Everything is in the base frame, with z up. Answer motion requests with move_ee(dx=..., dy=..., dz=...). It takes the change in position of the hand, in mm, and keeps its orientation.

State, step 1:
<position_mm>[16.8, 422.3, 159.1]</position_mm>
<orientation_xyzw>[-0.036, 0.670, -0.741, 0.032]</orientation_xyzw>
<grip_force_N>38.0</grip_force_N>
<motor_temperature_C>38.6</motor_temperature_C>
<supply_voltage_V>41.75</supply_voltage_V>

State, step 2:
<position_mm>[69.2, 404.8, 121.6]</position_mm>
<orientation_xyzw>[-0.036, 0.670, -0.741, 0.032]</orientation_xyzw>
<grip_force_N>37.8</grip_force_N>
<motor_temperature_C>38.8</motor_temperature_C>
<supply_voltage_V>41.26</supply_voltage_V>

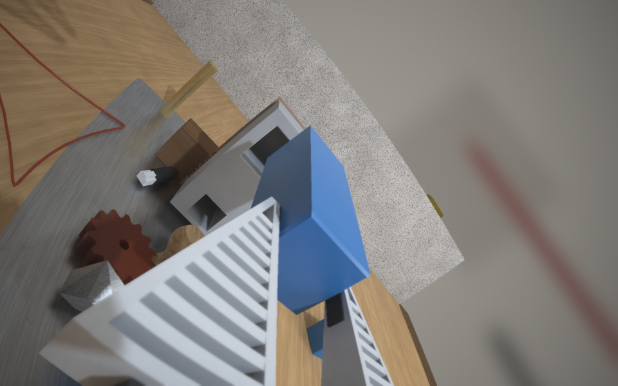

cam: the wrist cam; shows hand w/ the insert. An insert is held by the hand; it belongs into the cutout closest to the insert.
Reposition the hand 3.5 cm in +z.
move_ee(dx=0.0, dy=0.0, dz=35.0)
